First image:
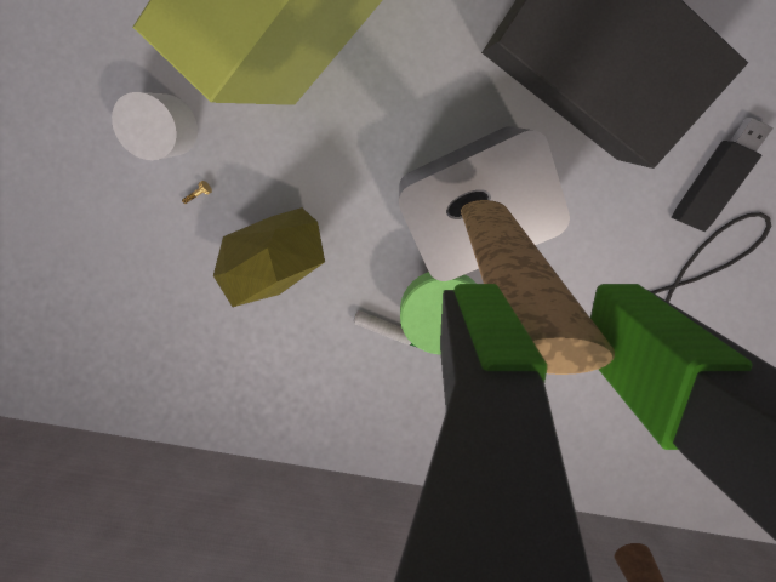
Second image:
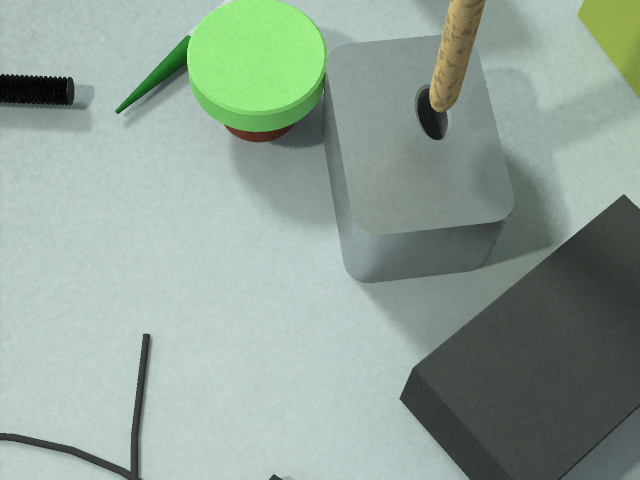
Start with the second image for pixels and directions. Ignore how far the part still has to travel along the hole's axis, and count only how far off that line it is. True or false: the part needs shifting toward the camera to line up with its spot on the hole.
False
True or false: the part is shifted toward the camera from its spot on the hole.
True
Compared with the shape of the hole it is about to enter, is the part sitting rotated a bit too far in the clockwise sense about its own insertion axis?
Yes
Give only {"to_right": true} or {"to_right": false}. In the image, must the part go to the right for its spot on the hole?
{"to_right": false}
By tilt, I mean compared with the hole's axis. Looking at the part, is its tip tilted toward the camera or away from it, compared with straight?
toward
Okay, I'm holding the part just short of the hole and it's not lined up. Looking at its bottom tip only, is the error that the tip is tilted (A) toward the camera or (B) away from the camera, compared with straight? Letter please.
A
